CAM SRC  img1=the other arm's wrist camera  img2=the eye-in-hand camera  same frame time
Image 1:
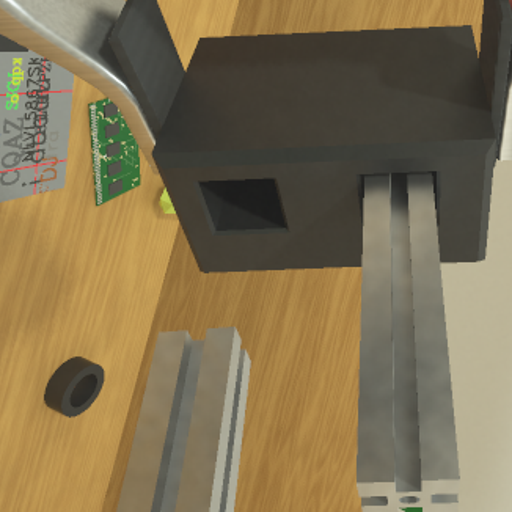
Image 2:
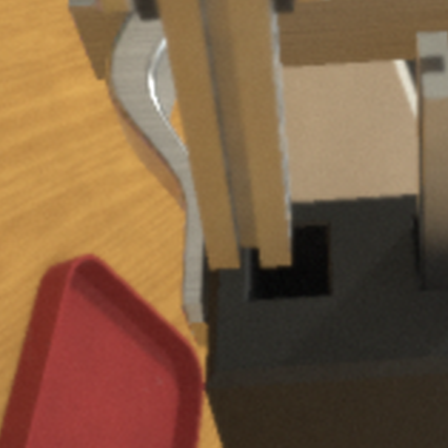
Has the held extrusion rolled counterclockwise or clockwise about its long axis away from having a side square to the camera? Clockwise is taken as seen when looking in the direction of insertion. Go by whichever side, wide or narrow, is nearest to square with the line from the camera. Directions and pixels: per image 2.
Clockwise
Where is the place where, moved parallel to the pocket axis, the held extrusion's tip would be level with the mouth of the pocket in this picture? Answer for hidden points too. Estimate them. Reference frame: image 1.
(232, 238)
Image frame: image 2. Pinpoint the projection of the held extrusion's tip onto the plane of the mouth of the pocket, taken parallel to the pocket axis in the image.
(265, 305)
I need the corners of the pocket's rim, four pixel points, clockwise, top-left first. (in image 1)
(197, 184), (273, 180), (285, 230), (215, 233)
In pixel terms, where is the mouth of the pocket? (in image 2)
(288, 259)
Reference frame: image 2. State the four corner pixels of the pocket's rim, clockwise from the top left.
(249, 227), (326, 222), (329, 293), (248, 298)
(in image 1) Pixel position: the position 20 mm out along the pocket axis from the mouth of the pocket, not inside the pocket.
(216, 325)
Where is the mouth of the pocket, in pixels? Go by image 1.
(243, 208)
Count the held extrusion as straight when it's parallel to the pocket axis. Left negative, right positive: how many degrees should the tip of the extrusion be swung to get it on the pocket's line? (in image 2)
2°
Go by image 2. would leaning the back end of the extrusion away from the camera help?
yes
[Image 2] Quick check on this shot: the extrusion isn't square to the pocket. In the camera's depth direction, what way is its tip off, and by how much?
Away from the camera, 3°
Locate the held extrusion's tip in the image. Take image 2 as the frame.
(251, 230)
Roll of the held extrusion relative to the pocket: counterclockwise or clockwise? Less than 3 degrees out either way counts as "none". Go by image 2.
none
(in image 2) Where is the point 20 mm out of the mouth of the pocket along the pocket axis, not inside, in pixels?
(275, 178)
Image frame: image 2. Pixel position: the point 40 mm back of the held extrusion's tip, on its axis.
(225, 31)
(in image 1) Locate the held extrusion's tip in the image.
(206, 347)
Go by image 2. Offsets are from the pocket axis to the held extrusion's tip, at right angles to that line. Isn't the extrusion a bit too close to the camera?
Yes
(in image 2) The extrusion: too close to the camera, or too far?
Too close
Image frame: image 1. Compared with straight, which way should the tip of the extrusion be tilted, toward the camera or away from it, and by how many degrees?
Away from the camera, 2°
